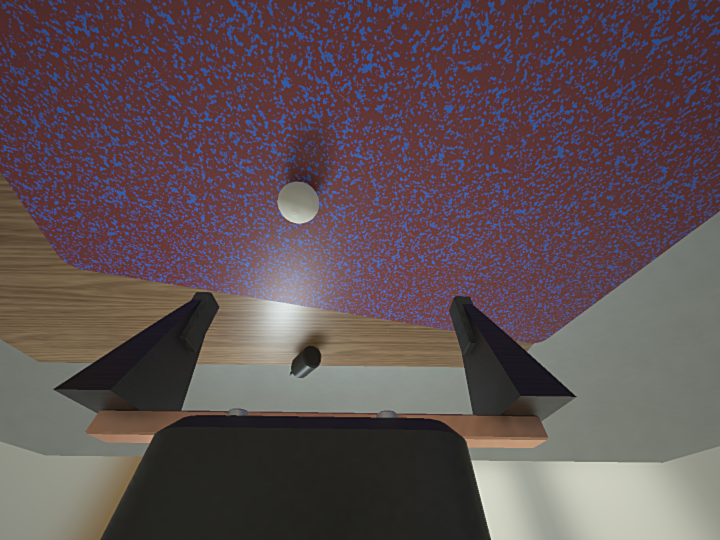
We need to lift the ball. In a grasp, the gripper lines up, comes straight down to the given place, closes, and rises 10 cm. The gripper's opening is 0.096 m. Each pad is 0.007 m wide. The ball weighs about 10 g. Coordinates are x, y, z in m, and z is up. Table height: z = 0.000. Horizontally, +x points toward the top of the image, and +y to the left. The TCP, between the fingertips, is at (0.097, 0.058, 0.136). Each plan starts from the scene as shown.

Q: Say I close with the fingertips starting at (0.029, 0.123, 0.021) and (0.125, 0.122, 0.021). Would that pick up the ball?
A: No.

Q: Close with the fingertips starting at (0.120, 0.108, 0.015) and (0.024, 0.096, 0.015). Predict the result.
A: It's held firmly, and lifts cleanly.

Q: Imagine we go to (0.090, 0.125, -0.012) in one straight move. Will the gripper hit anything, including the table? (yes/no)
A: yes
